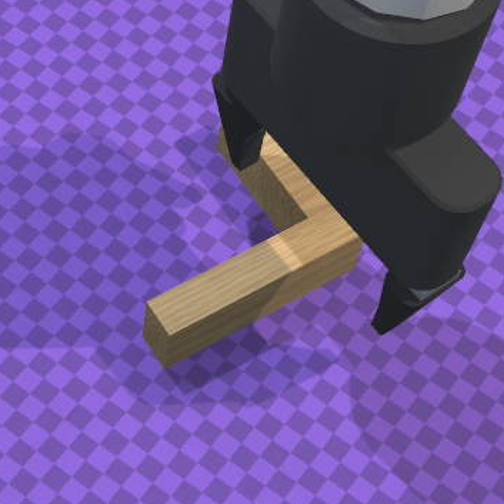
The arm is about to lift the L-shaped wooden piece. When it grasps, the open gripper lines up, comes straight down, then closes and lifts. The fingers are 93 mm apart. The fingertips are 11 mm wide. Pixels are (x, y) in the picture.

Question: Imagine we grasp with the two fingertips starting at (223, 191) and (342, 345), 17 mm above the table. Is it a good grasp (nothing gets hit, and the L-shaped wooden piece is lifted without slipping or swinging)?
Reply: Yes
